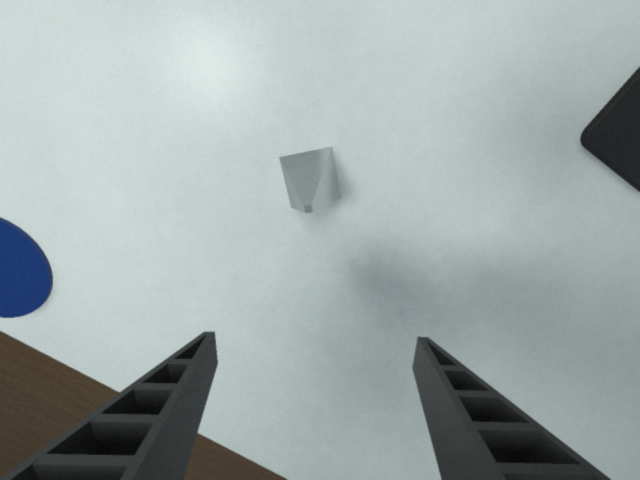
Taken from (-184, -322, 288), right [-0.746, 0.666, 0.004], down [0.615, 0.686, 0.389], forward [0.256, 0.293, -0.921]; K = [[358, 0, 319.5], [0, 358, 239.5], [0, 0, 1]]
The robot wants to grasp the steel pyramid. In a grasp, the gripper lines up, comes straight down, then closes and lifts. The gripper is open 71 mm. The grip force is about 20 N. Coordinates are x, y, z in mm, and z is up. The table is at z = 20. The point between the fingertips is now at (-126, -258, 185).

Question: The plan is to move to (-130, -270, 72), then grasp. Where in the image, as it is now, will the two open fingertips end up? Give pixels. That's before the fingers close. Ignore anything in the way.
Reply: (253, 214) and (364, 218)

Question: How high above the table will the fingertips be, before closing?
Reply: 52 mm

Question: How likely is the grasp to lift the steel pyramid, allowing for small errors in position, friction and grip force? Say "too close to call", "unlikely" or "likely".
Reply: too close to call
